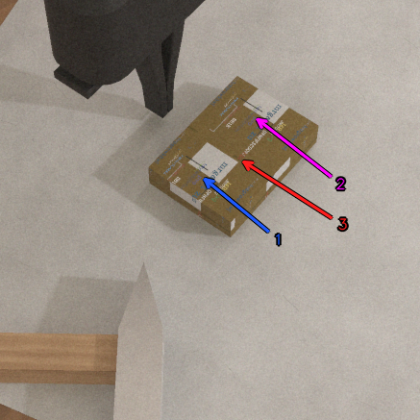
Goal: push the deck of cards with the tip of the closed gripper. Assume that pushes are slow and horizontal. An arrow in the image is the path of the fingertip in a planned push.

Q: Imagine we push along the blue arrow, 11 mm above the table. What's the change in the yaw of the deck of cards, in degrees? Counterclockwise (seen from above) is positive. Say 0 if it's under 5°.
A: -31
